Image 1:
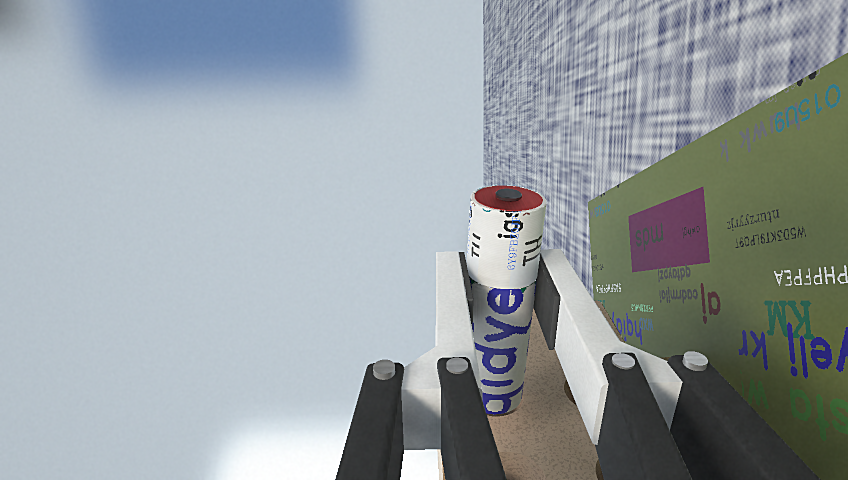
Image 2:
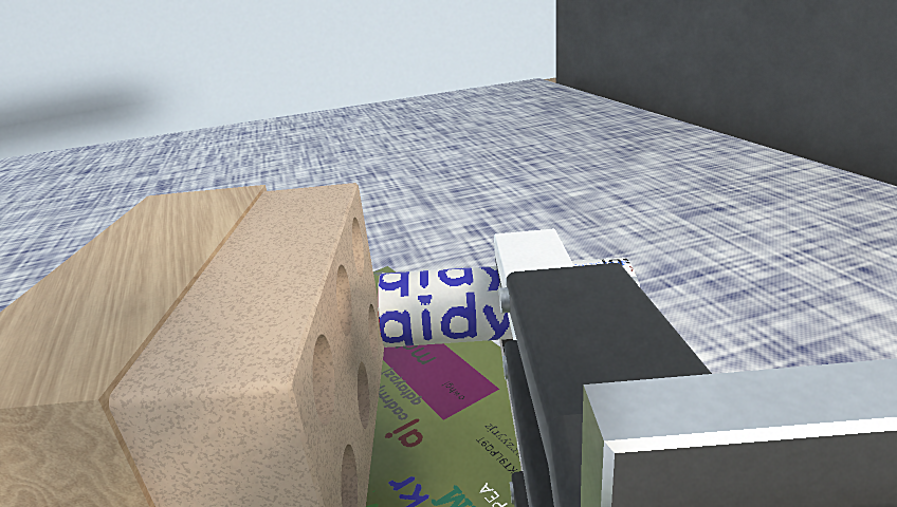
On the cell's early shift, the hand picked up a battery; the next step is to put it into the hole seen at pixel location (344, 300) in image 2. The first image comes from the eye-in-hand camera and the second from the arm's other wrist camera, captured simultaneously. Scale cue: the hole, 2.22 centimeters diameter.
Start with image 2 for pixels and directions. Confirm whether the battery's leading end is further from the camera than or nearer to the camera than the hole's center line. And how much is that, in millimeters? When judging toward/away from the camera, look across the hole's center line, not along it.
Nearer, 13.2 mm
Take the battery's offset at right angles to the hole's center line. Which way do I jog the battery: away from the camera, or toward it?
away
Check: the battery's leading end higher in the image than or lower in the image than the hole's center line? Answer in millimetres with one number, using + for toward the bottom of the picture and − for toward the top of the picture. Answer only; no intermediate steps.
4.0
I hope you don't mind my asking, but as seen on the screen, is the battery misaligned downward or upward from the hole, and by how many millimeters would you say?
Downward, 4.0 mm
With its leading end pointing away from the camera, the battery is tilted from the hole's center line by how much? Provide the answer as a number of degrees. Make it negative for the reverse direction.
-1
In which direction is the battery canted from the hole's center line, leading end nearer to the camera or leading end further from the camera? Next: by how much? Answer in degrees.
Nearer, 1°
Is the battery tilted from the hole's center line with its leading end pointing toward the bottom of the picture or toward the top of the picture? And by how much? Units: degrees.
Up, 2°
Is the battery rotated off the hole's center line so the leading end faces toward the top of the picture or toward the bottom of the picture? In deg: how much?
Up, 2°
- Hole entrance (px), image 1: (493, 394)
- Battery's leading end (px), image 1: (490, 392)
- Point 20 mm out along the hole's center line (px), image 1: (495, 350)
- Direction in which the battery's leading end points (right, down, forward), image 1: [-0.02, 0.90, 0.44]
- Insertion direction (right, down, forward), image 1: [0.02, 0.90, 0.44]
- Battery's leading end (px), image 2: (382, 310)
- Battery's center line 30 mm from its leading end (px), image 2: (487, 303)
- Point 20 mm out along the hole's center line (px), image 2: (409, 294)
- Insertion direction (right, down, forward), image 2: [-1.00, 0.09, 0.01]
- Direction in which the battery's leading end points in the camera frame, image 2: [-1.00, 0.07, -0.01]
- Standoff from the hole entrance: 13.1 mm
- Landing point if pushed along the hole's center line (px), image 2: (336, 314)
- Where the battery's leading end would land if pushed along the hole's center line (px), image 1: (488, 421)
